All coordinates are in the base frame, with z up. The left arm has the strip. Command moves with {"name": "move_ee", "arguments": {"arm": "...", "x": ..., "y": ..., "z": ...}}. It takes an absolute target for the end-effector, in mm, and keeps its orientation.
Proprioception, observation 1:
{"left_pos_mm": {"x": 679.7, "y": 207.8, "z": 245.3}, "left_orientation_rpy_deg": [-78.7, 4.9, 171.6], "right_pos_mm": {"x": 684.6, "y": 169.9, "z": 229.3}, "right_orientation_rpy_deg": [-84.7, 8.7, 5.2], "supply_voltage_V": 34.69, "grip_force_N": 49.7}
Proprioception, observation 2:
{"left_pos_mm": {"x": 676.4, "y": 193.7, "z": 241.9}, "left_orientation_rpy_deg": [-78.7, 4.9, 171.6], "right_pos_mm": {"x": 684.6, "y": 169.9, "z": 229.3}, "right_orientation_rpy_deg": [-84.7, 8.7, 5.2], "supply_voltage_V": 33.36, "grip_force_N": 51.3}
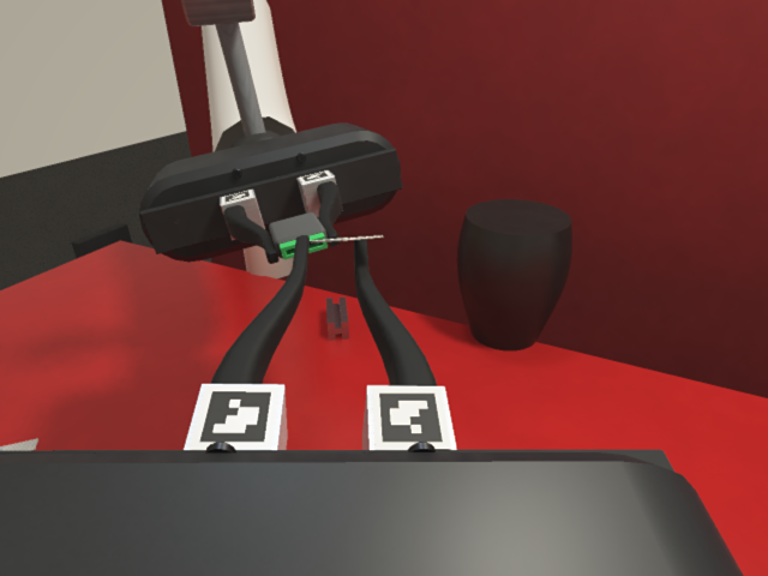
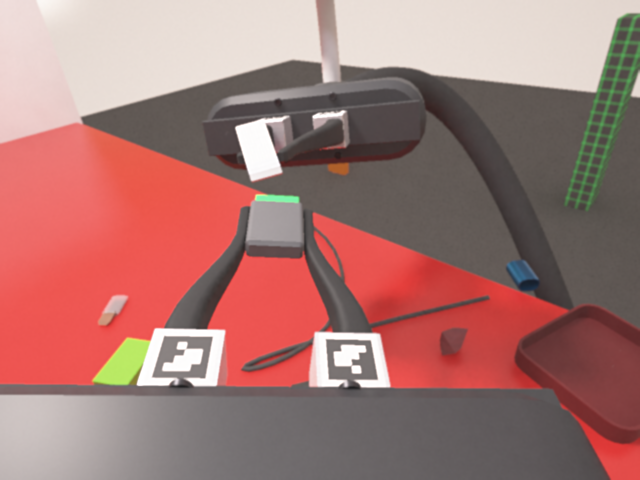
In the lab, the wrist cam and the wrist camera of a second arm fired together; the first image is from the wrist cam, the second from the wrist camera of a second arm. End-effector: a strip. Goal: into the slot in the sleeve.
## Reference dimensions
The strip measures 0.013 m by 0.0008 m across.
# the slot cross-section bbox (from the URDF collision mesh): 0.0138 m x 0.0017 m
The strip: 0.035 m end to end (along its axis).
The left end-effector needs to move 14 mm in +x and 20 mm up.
{"name": "move_ee", "arguments": {"arm": "left", "x": 690.4, "y": 193.7, "z": 261.9}}

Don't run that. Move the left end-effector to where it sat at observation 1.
{"name": "move_ee", "arguments": {"arm": "left", "x": 679.7, "y": 207.8, "z": 245.3}}

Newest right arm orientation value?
[-84.7, 8.7, 5.2]
